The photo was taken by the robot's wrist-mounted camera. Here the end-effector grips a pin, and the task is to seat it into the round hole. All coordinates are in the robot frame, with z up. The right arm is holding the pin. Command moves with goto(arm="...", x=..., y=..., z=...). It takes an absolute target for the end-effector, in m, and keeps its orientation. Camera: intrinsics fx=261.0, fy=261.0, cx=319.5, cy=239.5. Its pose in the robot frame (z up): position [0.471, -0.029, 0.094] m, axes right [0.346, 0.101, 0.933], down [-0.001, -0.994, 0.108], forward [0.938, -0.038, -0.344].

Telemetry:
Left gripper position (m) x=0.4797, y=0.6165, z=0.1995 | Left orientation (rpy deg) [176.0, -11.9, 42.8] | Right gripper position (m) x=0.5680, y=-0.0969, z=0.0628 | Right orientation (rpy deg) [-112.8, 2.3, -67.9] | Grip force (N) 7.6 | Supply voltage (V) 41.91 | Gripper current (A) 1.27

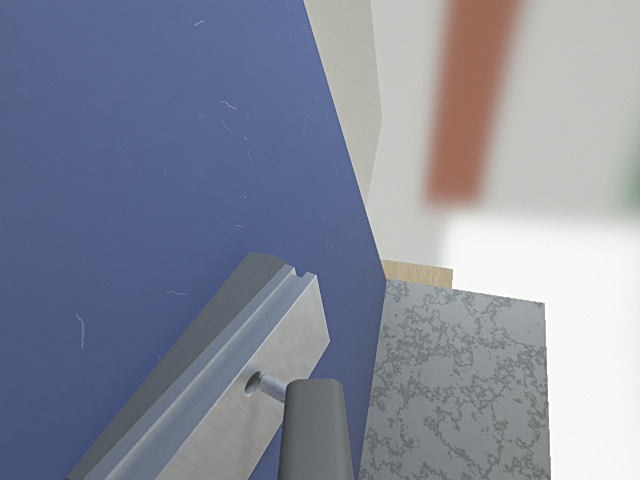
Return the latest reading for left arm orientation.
[176.0, -11.9, 42.8]

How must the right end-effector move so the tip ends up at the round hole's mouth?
goto(arm="right", x=0.5660, y=-0.0983, z=0.0598)

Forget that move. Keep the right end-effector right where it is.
goto(arm="right", x=0.5680, y=-0.0969, z=0.0628)
